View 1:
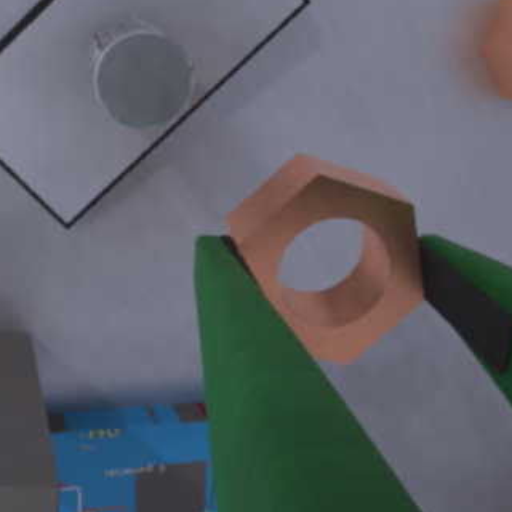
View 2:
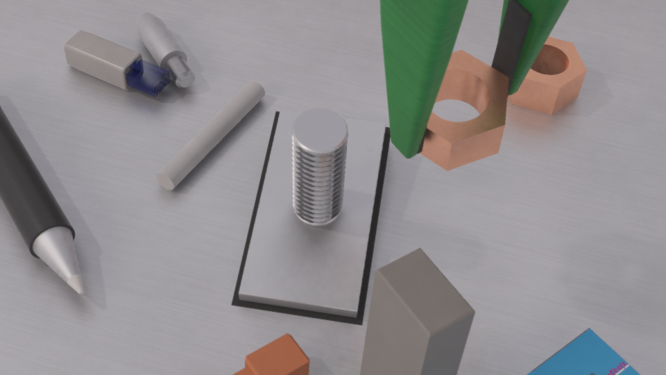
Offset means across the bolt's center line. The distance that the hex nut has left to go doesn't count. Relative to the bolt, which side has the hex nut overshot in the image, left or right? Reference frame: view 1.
Right

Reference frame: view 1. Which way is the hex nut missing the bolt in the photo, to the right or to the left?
It's missing it to the right.

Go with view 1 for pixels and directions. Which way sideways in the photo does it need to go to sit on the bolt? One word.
left

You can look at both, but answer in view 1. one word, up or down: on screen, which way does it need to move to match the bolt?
up

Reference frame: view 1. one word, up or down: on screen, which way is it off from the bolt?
down

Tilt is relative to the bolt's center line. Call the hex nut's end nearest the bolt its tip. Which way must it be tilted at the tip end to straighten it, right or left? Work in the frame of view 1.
left

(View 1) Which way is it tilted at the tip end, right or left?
right
